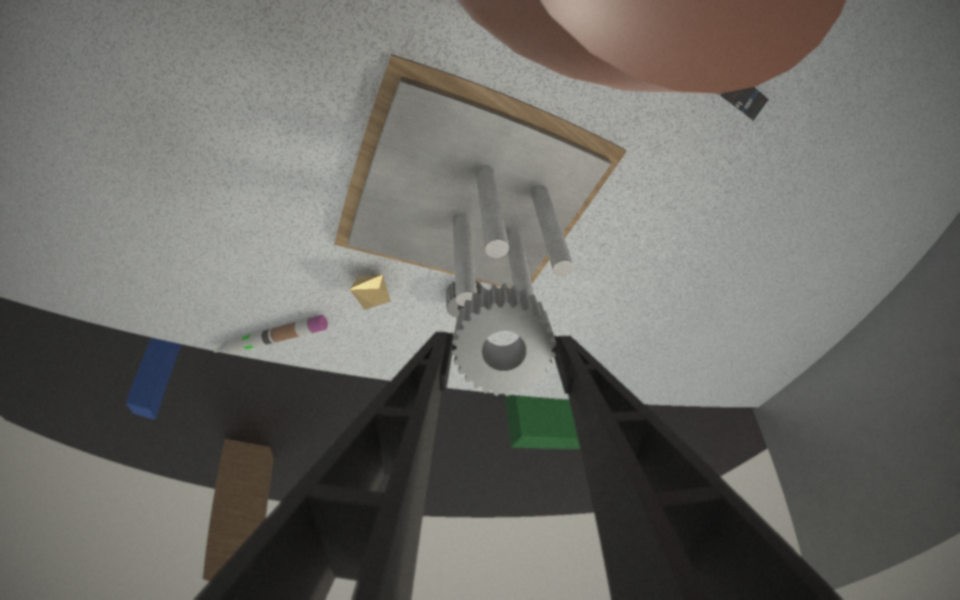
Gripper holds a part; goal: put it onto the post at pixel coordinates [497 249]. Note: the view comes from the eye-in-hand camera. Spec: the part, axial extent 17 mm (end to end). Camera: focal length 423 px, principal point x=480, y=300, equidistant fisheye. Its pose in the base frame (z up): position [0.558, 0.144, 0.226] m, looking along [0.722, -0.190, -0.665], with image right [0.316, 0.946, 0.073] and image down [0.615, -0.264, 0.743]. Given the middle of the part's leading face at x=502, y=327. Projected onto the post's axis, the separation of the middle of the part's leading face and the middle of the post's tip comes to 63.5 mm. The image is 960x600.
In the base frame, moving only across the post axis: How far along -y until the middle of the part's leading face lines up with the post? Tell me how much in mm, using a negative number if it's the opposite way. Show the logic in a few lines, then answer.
Move right ≈ 2.4 mm, along [0.19, 0.98, 0.00]
Move farther from the camera ≈ 23.0 mm, along [0.98, -0.19, 0.00]
y: 2.4 × 0.98 + 23.0 × -0.19 = -2.0 mm
So: 2.0

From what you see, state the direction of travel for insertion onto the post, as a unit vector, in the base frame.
[0.00, 0.00, -1.00]

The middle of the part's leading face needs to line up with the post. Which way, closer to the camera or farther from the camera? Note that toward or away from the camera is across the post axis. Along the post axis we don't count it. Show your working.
Leading end at x=502, y=327, post at x=497, y=249
Gap along the axis ≈ 63.5 mm
Pushed straight on, it lands at x=485, y=210
Its miss has a component of 39.9 px closer to the camera
Scale that way ≈ 1.74 px/mm
Offset = 39.9 / 1.74 = 22.9 mm
So: farther

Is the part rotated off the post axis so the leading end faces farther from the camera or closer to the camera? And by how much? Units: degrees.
farther, 29 deg

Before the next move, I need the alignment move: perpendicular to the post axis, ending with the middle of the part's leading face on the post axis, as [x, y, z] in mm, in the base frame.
[23.0, -2.0, 0.0]
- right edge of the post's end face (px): x=508, y=247
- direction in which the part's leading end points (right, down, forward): [0.02, -0.34, 0.94]
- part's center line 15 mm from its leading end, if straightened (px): x=507, y=366
